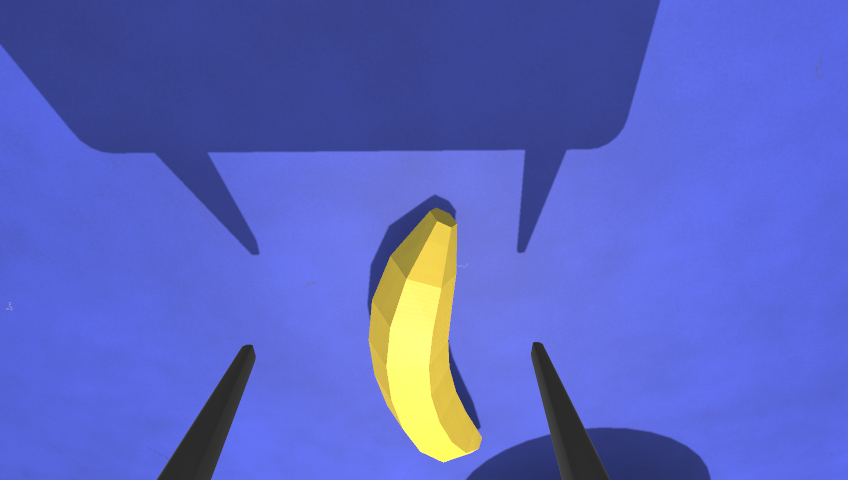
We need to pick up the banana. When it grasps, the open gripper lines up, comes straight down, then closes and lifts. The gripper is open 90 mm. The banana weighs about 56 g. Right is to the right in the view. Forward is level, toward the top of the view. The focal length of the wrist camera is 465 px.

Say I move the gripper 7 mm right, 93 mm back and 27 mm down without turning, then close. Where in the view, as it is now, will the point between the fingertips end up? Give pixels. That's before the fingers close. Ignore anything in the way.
(417, 444)

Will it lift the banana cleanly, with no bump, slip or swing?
No

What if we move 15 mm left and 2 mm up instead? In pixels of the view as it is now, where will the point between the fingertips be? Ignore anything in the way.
(346, 354)

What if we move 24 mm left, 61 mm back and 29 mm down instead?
(347, 399)
